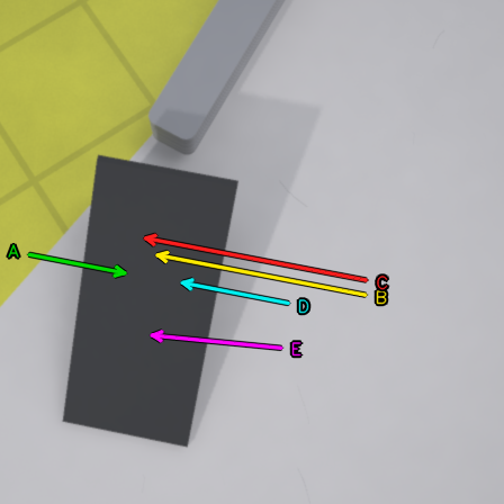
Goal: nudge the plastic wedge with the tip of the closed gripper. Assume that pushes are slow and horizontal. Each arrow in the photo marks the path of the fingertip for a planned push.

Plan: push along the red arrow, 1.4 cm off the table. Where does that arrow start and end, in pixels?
From (365, 280) to (145, 238)

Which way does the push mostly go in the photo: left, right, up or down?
left

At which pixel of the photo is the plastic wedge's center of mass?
(154, 275)

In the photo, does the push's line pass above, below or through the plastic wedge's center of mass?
Above it

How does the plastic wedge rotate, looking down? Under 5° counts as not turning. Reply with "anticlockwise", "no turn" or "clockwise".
anticlockwise
